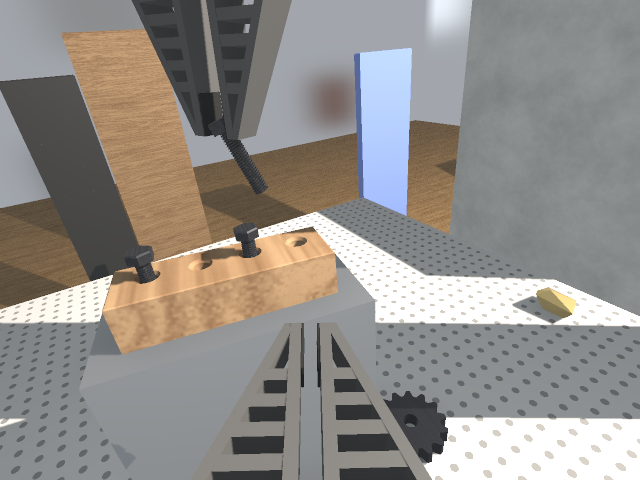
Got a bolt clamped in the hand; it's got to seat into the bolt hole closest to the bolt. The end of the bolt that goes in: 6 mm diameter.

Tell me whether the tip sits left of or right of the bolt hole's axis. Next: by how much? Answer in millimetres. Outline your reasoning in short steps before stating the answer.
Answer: Tip at [262, 190], bolt hole at [296, 241]
Gap along the axis ≈ 27.0 mm
Pushed straight in, it lands at [272, 250]
Its miss has a component of 25.0 px left
Scale that way ≈ 2.31 px/mm
Offset = 25.0 / 2.31 = 10.8 mm
So: left, 10.8 mm

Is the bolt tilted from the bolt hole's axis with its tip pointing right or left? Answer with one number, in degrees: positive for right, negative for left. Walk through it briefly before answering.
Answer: Tip at [262, 190]
20 mm back along its center line: [234, 144]
If it were straight, that would be at [253, 138]
The difference has a component of 19.9 px left
At about 2.77 px/mm, that's 19.9 / 2.77 = 7.2 mm
Its top leans asin(7.2 / 20) = 21° that way, so its tip points right
So: 21

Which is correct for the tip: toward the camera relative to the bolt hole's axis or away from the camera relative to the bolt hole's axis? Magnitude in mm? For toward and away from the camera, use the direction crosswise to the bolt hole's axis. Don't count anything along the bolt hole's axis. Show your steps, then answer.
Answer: Tip at [262, 190], bolt hole at [296, 241]
Gap along the axis ≈ 27.0 mm
Pushed straight in, it lands at [272, 250]
Its miss has a component of 5.7 px toward the camera
Scale that way ≈ 1.06 px/mm
Offset = 5.7 / 1.06 = 5.4 mm
So: toward, 5.4 mm

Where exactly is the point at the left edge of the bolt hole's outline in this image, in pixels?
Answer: [288, 242]

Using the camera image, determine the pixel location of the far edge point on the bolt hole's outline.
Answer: [295, 238]

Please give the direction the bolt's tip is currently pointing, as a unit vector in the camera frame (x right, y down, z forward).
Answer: [0.43, 0.78, 0.45]

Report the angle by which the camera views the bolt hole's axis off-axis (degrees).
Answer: 63°
